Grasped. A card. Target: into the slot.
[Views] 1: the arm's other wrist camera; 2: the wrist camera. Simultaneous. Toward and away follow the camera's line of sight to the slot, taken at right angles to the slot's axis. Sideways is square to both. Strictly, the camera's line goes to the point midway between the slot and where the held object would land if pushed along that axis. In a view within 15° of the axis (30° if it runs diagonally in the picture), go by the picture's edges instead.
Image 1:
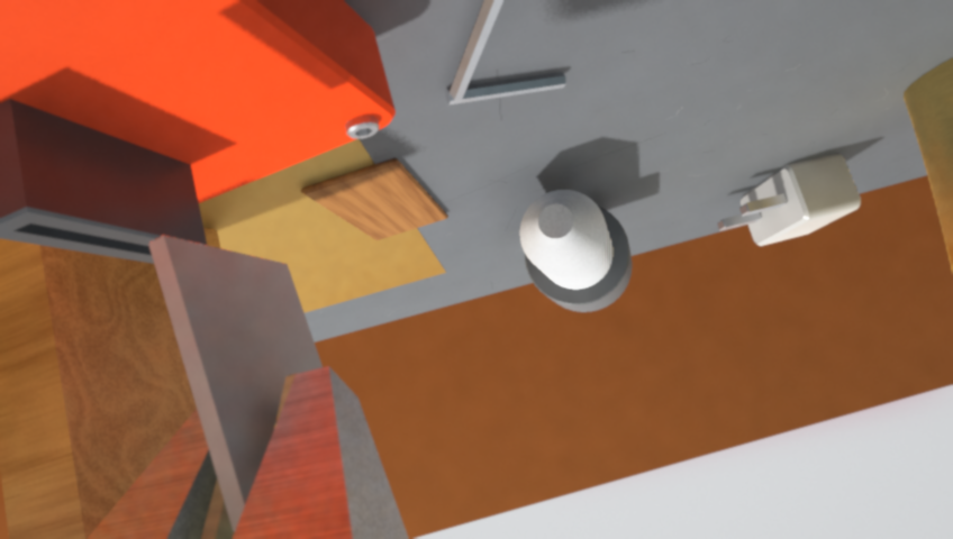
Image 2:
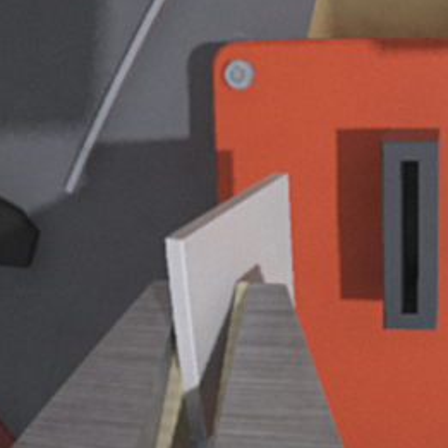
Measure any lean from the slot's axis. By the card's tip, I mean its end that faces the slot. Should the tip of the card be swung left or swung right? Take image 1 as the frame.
It should be swung right.
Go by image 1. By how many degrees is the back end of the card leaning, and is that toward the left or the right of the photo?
5°, toward the right.
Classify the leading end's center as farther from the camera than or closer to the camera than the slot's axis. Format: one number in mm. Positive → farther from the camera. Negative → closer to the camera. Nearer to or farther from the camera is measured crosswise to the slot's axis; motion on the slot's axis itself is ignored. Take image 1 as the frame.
-11.2
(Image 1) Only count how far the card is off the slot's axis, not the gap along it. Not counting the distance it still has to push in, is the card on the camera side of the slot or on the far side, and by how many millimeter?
On the camera side, 11.2 mm.
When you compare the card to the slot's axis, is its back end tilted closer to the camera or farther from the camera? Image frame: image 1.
Closer
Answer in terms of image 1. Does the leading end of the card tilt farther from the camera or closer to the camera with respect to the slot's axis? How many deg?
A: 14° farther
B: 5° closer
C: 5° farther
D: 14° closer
C
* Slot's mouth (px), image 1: [105, 242]
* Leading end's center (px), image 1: [226, 253]
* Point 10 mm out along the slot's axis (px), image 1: [118, 314]
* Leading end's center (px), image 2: [285, 253]
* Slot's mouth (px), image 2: [409, 239]
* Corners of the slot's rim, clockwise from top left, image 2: [400, 160], [418, 160], [418, 314], [400, 313]
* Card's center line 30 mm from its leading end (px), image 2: [192, 338]
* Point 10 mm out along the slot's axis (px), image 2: [405, 260]
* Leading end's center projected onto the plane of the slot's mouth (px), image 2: [295, 238]
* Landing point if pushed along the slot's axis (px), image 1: [214, 197]
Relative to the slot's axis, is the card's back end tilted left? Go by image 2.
Yes
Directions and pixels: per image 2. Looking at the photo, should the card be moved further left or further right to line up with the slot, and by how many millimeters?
Further right, 15.9 mm
